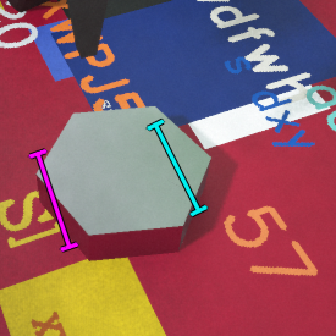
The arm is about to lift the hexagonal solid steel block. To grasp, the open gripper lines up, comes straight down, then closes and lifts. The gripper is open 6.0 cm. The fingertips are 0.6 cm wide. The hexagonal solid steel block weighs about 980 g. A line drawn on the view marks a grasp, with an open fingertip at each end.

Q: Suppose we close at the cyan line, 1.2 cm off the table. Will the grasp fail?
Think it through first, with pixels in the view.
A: Open fingertips: (155, 124) and (198, 210)
Way in: a finger hits the hexagonal solid steel block at (158, 109).
Answer: Yes.
